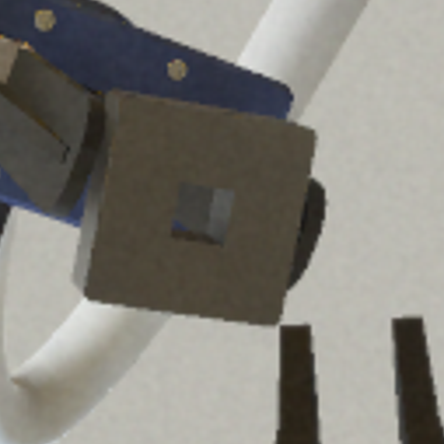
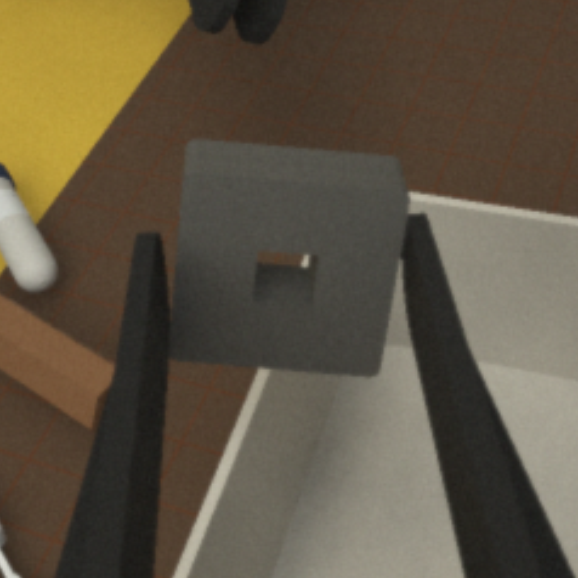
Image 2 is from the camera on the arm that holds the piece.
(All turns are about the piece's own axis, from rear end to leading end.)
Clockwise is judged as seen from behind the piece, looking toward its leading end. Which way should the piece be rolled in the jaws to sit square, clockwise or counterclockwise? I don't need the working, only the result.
counterclockwise
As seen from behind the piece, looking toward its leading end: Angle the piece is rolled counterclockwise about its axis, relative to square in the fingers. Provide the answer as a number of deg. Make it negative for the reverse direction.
-10.0
